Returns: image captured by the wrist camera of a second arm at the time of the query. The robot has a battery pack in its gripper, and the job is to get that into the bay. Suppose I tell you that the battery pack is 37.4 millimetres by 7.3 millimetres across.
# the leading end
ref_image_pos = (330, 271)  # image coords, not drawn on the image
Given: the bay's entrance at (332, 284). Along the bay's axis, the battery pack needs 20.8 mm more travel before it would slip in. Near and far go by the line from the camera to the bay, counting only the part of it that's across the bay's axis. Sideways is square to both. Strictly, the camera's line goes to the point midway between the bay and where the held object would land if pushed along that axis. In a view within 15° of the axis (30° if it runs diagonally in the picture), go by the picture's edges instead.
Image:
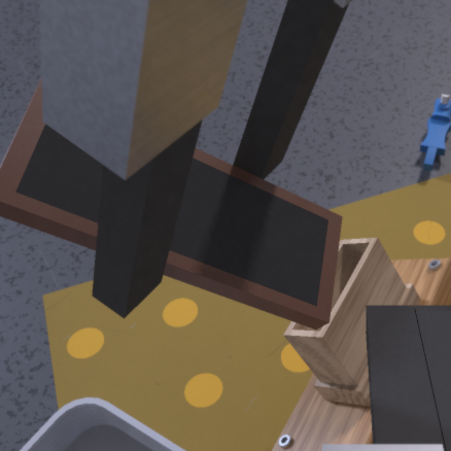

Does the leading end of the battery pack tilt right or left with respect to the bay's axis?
right

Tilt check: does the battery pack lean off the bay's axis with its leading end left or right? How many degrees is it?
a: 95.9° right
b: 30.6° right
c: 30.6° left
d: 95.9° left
b

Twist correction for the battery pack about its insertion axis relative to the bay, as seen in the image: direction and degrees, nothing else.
clockwise 8.0°

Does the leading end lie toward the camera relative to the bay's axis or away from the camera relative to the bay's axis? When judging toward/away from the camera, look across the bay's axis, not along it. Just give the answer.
toward

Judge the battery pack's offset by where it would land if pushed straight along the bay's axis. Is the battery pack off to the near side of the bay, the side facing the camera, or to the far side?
near

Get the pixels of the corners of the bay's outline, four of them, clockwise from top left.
(342, 244), (369, 242), (320, 331), (292, 329)

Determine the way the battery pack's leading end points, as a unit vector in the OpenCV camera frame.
[0.82, 0.34, 0.45]

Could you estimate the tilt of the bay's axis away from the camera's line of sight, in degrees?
55.1

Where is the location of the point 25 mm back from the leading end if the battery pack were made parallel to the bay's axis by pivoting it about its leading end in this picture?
(290, 210)

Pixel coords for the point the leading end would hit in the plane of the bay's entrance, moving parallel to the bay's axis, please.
(359, 315)
